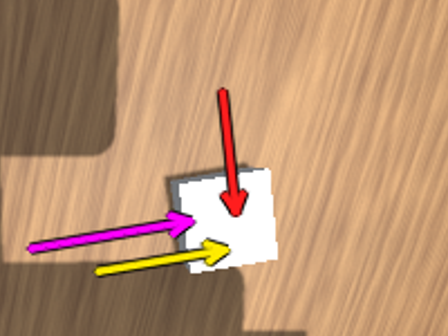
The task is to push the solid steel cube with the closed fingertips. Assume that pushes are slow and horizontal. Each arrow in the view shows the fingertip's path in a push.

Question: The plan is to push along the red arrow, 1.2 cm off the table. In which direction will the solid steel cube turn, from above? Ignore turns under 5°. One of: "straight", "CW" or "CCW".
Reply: CW

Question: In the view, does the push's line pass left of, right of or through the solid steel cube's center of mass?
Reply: Right of it

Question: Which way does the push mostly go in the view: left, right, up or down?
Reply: down

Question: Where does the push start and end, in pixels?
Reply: From (222, 92) to (235, 212)
